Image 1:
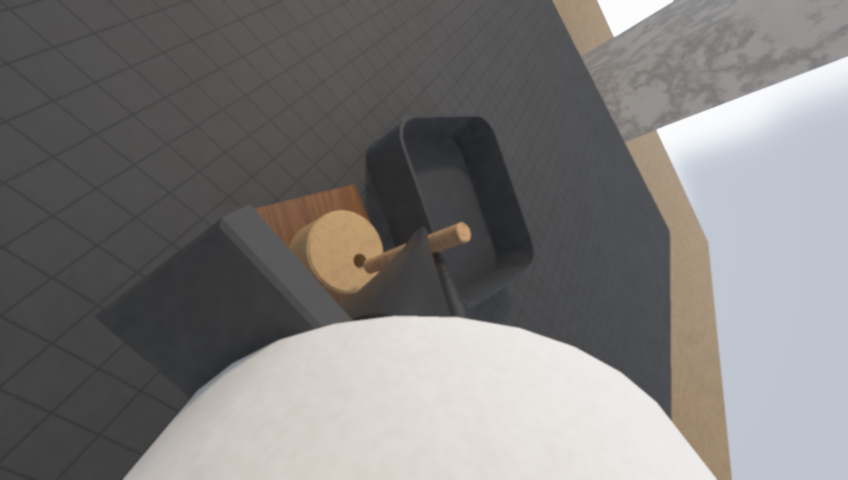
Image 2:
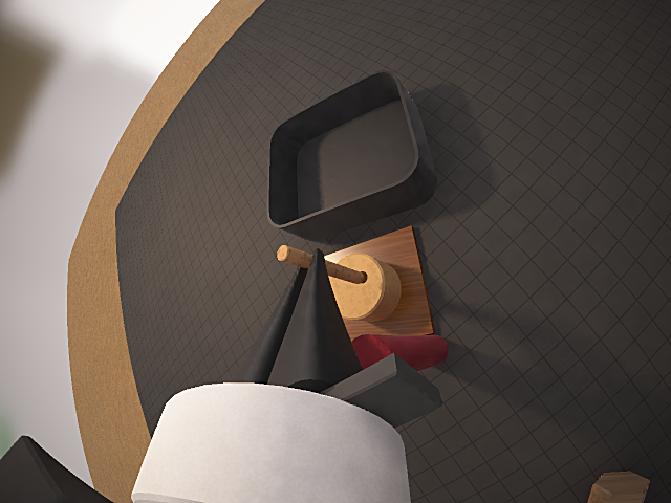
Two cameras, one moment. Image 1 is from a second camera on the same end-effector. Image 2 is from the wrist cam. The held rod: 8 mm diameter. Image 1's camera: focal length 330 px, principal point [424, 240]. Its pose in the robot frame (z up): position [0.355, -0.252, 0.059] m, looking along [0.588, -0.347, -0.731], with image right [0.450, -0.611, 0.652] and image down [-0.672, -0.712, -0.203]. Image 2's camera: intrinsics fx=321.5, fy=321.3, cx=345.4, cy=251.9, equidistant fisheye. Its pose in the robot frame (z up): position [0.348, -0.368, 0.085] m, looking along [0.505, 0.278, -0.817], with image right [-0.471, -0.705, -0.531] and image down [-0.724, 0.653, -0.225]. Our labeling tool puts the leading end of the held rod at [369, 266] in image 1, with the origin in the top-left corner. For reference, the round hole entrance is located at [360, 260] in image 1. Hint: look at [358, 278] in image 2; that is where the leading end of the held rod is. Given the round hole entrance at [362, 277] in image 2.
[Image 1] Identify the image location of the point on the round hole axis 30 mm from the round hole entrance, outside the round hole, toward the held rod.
[390, 251]
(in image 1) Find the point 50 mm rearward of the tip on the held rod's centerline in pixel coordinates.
[433, 243]
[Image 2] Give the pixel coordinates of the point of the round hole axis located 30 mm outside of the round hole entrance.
[337, 269]
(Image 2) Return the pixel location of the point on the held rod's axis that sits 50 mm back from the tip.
[306, 261]
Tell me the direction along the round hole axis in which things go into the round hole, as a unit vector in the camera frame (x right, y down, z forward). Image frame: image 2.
[0.53, 0.23, 0.82]
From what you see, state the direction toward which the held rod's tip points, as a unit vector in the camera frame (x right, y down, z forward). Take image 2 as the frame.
[0.57, 0.24, 0.79]
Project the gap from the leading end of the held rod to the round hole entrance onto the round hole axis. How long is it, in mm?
13 mm
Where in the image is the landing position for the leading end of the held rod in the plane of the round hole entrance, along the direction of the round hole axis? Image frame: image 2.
[368, 281]
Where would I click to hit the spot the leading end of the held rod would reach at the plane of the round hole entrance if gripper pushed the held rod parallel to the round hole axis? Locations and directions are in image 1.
[357, 269]
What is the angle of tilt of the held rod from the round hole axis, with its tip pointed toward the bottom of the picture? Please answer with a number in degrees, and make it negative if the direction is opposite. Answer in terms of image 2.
0
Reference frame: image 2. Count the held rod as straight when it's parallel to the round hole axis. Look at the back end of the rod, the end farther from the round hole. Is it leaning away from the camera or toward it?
Away
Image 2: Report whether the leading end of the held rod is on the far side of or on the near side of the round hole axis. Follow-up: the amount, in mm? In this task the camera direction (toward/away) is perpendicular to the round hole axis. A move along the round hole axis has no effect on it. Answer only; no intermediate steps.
Near side, 5 mm
